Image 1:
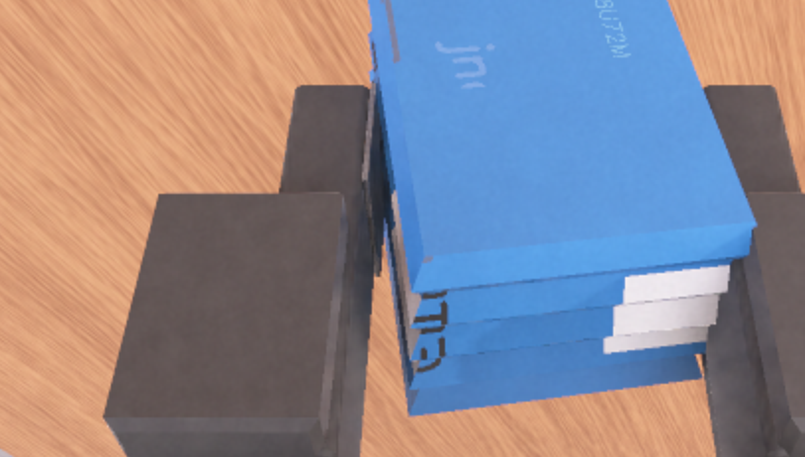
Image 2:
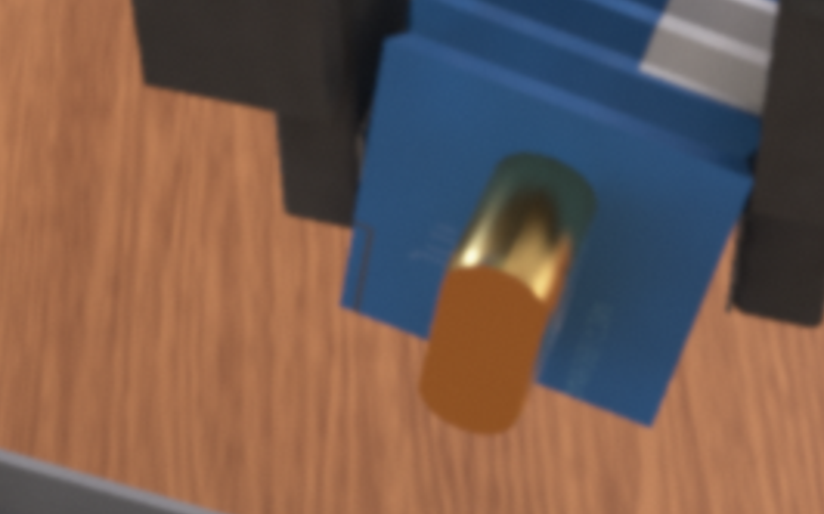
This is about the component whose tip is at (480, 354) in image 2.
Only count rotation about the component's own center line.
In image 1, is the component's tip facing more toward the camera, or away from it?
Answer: Away
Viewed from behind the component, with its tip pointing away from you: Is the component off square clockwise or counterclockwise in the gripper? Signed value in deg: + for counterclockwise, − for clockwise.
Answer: 10
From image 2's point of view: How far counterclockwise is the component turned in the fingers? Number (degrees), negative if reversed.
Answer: -10
